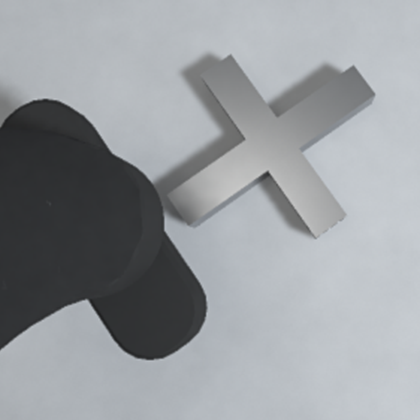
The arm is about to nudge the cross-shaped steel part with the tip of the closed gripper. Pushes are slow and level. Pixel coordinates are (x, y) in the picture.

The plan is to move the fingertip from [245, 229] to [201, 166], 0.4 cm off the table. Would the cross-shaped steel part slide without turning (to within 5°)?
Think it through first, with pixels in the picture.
In the picture, it goes mostly up.
The center of mass is at [273, 147].
The push's line passes left of the center of mass.
Pushing up, left of the center of mass, turns it clockwise.
Answer: No
